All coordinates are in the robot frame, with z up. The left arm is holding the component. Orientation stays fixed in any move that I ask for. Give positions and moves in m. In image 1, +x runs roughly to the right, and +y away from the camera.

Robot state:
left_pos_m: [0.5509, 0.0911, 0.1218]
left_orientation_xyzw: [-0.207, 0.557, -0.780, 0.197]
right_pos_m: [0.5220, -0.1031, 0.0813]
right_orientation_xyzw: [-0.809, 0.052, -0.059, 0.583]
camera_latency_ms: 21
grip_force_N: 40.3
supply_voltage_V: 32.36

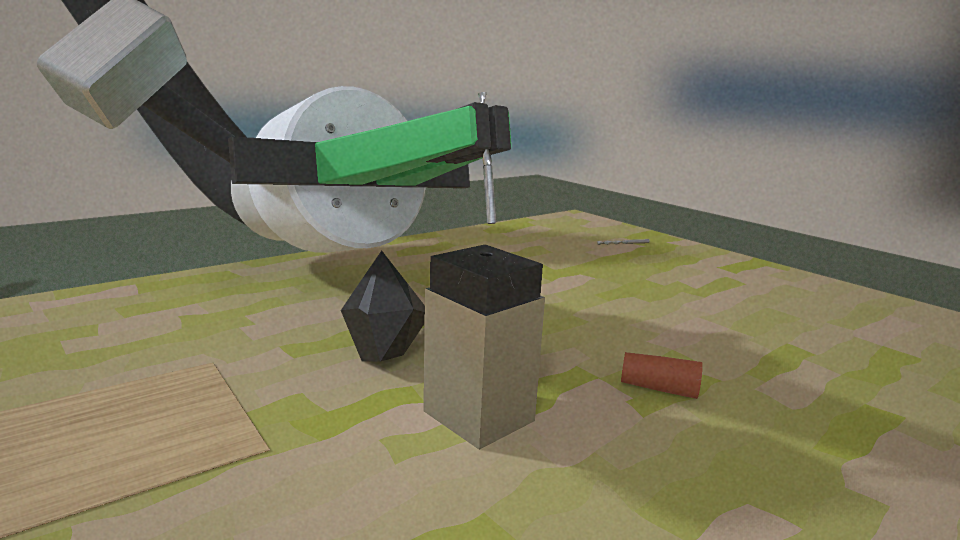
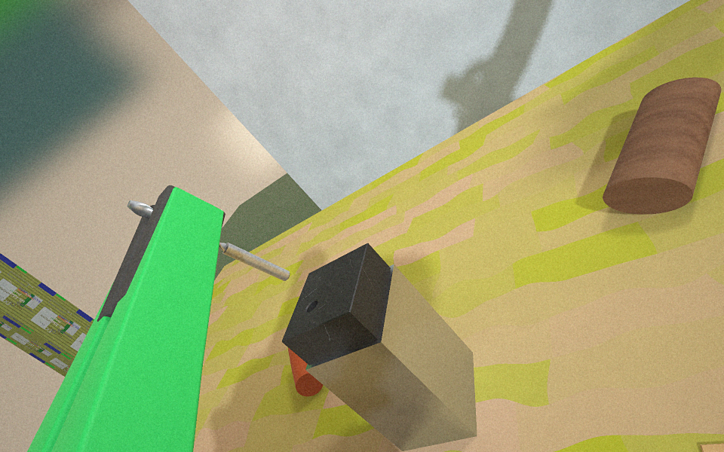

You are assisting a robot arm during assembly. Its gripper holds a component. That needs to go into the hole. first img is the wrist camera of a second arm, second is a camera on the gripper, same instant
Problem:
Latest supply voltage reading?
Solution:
32.36 V
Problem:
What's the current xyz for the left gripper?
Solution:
[0.5509, 0.0911, 0.1218]
